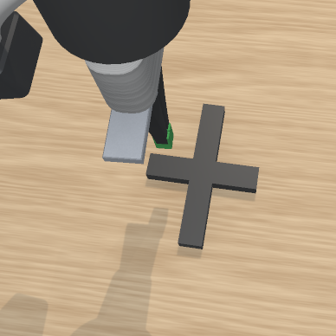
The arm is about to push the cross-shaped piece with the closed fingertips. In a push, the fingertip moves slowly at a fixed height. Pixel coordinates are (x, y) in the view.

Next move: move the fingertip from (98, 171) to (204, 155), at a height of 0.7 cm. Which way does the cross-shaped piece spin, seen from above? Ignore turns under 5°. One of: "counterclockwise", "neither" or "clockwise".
clockwise

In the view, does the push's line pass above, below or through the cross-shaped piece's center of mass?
Above it

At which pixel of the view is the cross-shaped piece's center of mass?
(202, 173)

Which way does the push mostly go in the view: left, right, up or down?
right
